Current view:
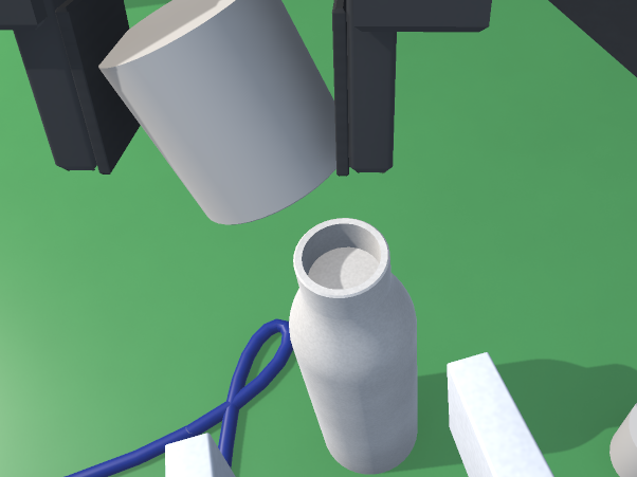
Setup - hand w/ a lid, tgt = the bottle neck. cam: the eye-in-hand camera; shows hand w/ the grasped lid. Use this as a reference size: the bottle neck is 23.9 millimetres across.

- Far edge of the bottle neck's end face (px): (333, 219)
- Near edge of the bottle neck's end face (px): (350, 294)

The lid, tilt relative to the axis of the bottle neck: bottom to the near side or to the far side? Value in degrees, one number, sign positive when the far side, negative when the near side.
-21

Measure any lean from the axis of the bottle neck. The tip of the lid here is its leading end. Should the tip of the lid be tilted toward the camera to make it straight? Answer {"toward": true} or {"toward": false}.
{"toward": false}
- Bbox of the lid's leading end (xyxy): [206, 121, 351, 225]
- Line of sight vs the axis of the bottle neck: 35 deg

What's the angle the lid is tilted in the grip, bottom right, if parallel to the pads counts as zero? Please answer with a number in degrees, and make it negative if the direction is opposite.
25

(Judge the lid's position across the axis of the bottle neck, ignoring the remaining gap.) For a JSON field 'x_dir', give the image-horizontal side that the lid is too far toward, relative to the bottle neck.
left

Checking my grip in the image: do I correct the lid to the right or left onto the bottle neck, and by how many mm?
Right, 9 mm
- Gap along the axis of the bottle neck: 53 mm

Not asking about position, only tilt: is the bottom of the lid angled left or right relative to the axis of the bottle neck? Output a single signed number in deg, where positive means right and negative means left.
17

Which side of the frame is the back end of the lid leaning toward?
Left
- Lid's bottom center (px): (277, 170)

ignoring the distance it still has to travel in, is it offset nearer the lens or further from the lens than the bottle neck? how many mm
nearer the lens, 17 mm

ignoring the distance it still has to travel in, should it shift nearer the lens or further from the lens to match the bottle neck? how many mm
further from the lens, 17 mm
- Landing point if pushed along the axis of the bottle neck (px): (317, 323)
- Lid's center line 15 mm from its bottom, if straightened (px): (259, 102)
